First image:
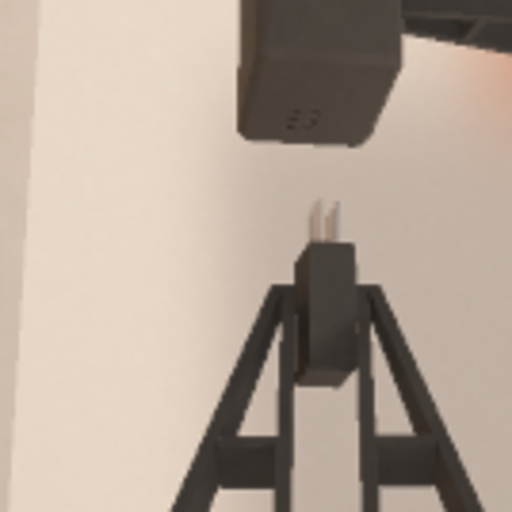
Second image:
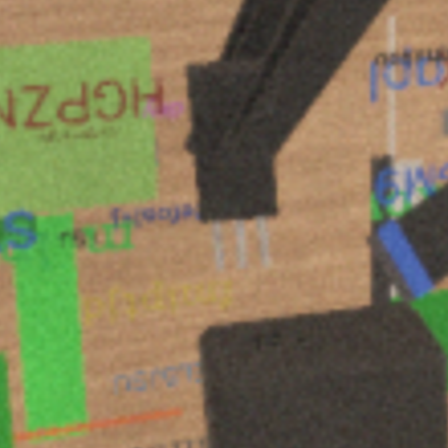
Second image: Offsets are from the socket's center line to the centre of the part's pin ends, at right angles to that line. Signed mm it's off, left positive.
3 mm
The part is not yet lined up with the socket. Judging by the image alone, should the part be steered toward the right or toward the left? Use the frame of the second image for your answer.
Toward the right
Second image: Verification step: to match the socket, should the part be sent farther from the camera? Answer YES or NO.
YES
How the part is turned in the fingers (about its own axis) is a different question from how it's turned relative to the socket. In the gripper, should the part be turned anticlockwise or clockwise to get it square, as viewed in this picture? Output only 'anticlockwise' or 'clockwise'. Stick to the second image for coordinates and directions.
anticlockwise
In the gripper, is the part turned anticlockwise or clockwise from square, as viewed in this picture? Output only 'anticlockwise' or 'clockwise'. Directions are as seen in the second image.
clockwise
